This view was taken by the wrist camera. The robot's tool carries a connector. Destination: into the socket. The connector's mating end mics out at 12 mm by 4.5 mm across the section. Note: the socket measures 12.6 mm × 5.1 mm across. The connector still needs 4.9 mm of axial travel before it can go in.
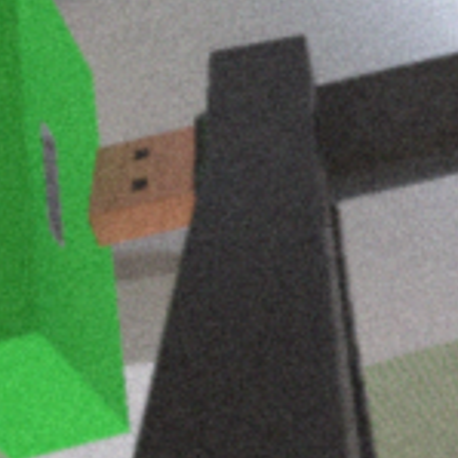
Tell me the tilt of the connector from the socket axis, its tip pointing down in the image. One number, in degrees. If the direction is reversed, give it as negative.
-1

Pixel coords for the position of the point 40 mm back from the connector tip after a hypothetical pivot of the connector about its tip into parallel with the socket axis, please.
(441, 109)

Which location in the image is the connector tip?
(96, 196)

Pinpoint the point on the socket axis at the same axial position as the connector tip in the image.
(94, 172)

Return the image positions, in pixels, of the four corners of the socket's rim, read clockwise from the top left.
(41, 123), (54, 142), (62, 244), (49, 227)

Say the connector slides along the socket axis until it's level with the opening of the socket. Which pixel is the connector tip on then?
(54, 207)

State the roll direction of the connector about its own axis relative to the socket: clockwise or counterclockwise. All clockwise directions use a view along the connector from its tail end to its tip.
Clockwise

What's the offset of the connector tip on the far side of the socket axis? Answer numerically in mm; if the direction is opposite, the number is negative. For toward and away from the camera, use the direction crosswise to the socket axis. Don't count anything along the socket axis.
-1.3

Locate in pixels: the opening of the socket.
(52, 183)

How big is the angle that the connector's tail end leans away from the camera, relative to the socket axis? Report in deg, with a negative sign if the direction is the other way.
-3

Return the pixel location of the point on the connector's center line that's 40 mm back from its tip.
(444, 114)
